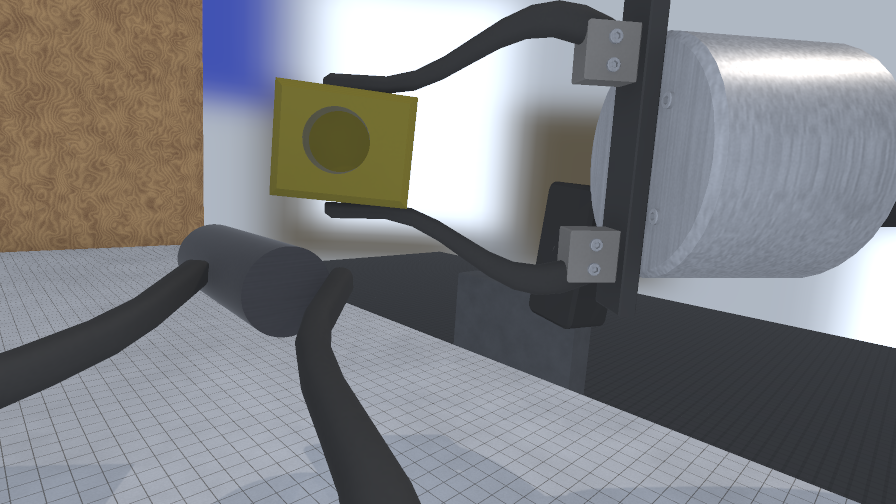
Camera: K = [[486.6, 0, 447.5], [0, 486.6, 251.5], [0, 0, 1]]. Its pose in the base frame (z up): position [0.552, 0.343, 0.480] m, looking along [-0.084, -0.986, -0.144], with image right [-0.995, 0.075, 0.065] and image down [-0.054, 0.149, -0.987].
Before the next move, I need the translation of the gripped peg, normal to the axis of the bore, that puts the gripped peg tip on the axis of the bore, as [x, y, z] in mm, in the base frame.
[-29.5, -1.3, 32.1]
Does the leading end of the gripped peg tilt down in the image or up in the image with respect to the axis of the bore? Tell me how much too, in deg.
Down, 1.1°
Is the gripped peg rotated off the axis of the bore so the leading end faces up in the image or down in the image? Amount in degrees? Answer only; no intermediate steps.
Down, 1.1°
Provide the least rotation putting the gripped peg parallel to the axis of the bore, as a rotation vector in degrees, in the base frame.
[-3, -2, -31]
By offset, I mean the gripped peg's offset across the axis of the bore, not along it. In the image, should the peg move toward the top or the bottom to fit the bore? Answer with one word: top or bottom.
top
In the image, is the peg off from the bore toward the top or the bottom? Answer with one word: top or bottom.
bottom
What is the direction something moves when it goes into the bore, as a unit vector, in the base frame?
[0.09, -1.00, 0.04]
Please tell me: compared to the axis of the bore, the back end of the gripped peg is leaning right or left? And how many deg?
Right, 31.7°
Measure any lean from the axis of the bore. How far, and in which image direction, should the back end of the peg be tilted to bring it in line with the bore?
31.7° to the left
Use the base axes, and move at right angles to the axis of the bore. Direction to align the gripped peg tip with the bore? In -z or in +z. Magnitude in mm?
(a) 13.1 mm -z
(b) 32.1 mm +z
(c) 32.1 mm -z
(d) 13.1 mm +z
b
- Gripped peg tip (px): (214,257)
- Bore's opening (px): (336,140)
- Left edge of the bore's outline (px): (302,140)
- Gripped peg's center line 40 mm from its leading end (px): (274,285)
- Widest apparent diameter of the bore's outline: 69 px
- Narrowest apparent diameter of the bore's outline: 66 px
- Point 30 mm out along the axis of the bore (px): (327,136)
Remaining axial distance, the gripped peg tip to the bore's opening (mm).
Can't tell exactly from nearly end-on: probably 0 to 11 mm. A look from the side would help.
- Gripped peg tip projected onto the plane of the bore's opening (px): (221,252)
